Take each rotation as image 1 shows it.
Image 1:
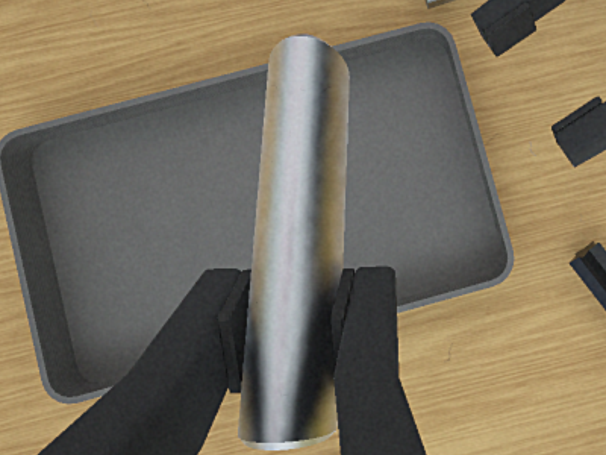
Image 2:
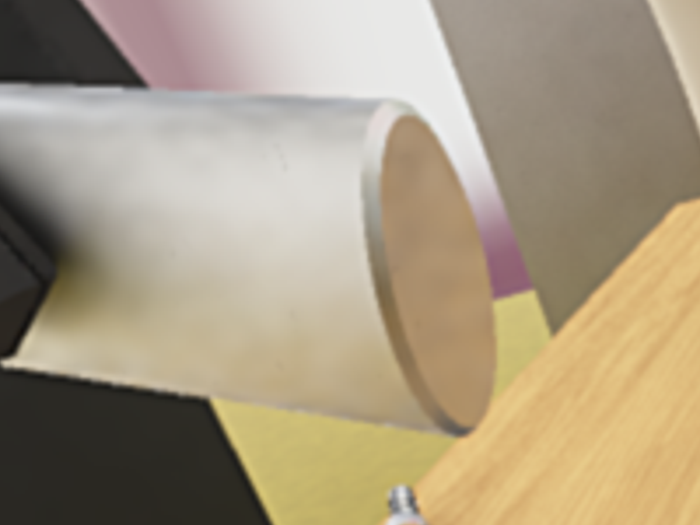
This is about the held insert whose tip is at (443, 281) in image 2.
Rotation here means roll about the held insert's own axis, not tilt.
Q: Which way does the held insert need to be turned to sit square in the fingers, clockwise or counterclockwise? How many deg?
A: 6 degrees counterclockwise
